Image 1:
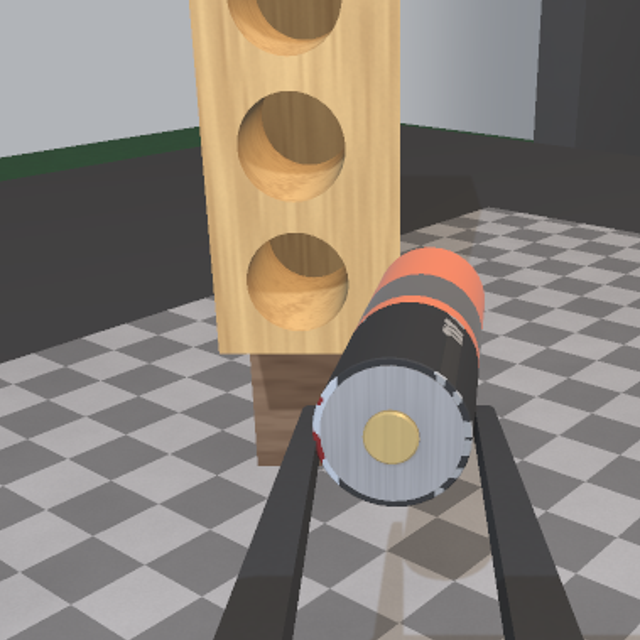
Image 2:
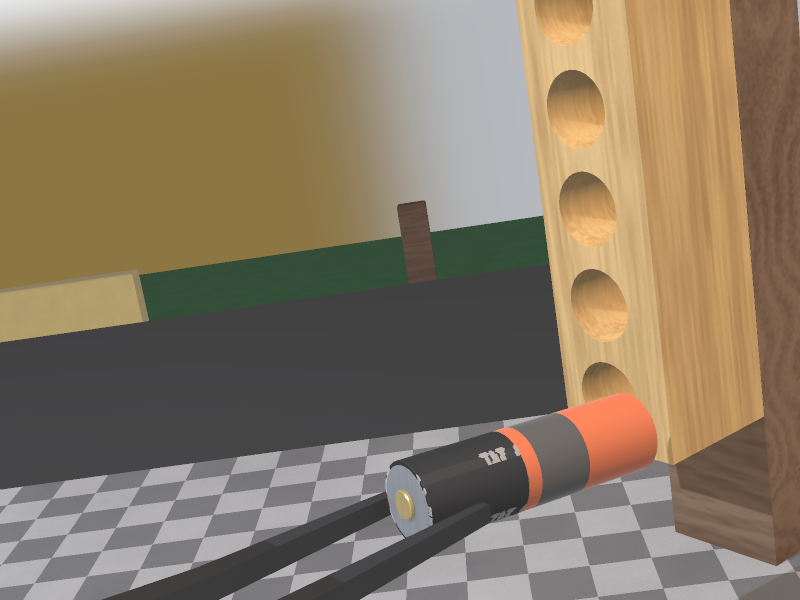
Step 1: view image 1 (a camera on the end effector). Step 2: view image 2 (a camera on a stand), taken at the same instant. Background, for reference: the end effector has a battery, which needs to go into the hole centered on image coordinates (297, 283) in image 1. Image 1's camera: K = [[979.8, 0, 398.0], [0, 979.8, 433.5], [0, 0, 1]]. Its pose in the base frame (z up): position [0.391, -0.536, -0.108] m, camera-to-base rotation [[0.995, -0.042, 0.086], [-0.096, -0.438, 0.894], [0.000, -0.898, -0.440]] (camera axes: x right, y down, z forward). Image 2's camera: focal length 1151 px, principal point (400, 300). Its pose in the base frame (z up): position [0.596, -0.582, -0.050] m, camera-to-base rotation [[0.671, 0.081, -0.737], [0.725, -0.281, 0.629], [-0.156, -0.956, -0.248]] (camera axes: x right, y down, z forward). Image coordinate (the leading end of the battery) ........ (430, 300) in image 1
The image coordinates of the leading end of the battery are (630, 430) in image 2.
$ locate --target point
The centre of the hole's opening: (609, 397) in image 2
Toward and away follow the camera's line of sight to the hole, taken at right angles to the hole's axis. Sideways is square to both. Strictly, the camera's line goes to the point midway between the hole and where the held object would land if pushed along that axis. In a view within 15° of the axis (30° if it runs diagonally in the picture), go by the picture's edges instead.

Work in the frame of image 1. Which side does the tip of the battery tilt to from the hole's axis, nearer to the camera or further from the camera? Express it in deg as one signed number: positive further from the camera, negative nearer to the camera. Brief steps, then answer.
If it were straight, the battery would be seen about 18° from end-on
It's seen about 15° from end-on
Its tail end leans 18 - 15 = 3° nearer to the camera, so its tip points further from the camera
So: 3

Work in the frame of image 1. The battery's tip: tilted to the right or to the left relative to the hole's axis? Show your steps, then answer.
Tip at (430, 300)
50 mm back along its center line: (406, 384)
If it were straight, that would be at (440, 407)
The difference has a component of 37.1 px to the left
At about 6.7 px/mm, that's 37.1 / 6.7 = 5.5 mm
Its tail end leans asin(5.5 / 50) = 6° that way, so its tip points to the right
So: Right

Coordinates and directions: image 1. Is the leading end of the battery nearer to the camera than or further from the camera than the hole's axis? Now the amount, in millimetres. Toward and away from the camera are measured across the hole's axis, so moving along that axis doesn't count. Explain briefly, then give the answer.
Image 1: tip at (430, 300), hole at (297, 283)
Image 2: tip at (630, 430), hole at (609, 397)
Let g be the gap along the axis, d the offset away from image 1's camera, and s the offset to the right in image 1
s ≈ 27.6 mm
In image 1 it looks -4.7 mm out along the axis: 0.31 g + 0.93 d - 0.19 s = -4.7
In image 2 it looks -1.2 mm out along the axis: 0.75 g + 0.38 d - 0.54 s = -1.2
Solving: g = 21.6 mm, d = -6.6 mm
So: Nearer, 6.6 mm

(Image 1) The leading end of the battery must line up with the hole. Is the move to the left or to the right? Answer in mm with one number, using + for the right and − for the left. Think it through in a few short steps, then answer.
Tip at (430, 300), hole at (297, 283)
Gap along the axis ≈ 21.7 mm
Pushed straight in, it lands at (427, 268)
Its miss has a component of 127.9 px to the right
Scale that way ≈ 4.64 px/mm
Offset = 127.9 / 4.64 = 27.6 mm
So: -27.6
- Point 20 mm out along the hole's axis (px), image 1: (288, 313)
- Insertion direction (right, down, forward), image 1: [0.00, -0.44, 0.90]
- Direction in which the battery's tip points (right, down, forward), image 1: [0.10, -0.37, 0.92]
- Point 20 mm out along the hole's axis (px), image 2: (561, 419)
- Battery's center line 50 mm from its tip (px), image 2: (476, 481)
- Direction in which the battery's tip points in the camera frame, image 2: [0.85, -0.19, 0.49]
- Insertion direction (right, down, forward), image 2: [0.79, -0.27, 0.56]
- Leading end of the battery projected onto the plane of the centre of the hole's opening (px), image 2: (683, 404)
